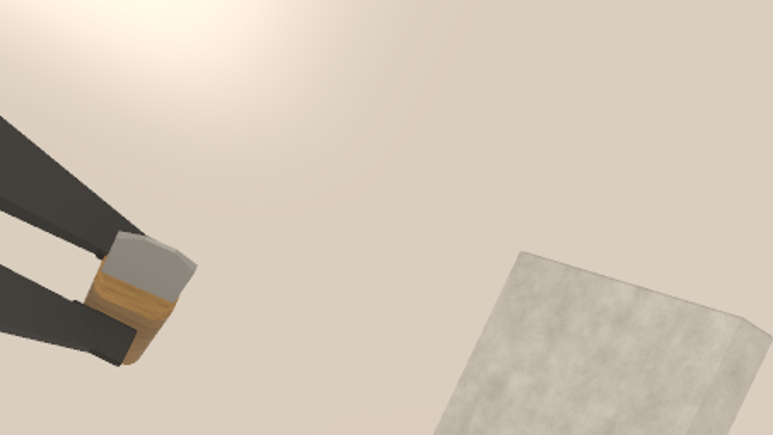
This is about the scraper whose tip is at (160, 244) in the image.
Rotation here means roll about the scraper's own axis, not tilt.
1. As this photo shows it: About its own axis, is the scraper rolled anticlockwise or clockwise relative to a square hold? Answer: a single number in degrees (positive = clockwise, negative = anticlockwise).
-3

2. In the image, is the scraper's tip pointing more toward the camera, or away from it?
Toward
